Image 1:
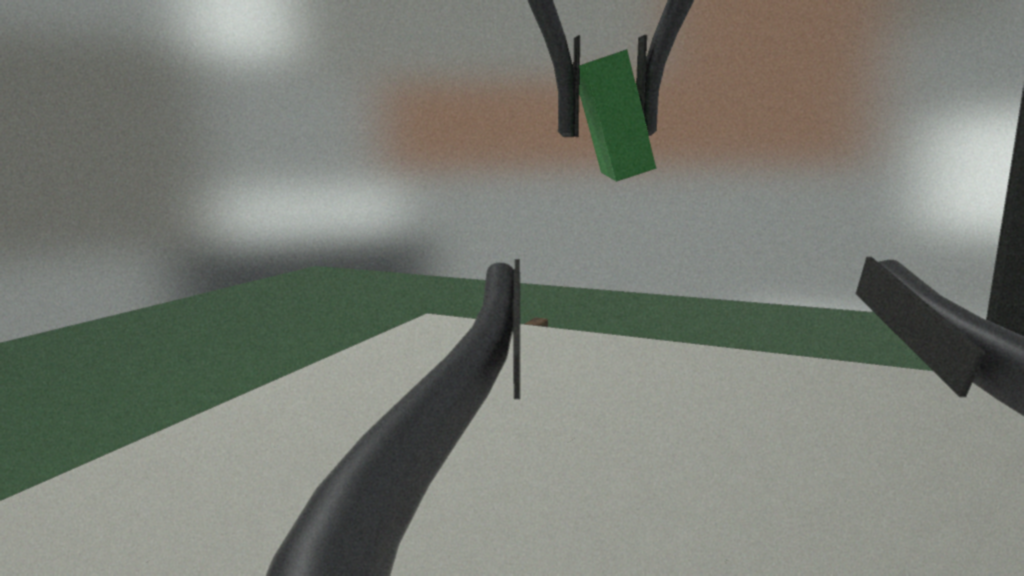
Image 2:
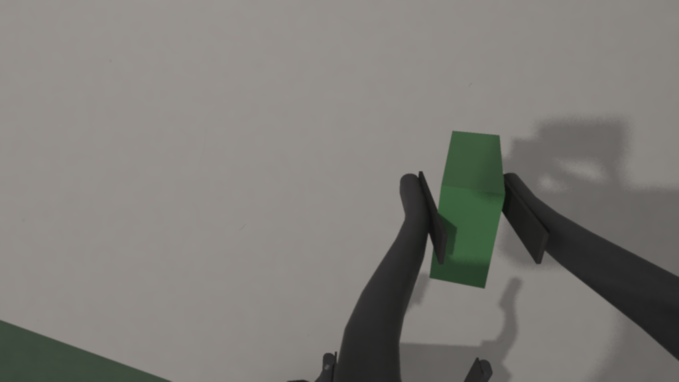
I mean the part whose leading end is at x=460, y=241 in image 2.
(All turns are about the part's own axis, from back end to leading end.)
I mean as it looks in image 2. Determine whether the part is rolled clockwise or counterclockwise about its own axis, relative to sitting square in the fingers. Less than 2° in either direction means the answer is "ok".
clockwise
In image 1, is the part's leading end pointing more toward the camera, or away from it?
toward
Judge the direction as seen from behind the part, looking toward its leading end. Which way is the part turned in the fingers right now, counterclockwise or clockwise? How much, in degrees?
17° clockwise
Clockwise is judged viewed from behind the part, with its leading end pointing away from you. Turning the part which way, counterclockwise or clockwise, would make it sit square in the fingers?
counterclockwise
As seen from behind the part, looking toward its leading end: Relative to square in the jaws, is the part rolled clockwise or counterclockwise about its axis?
clockwise
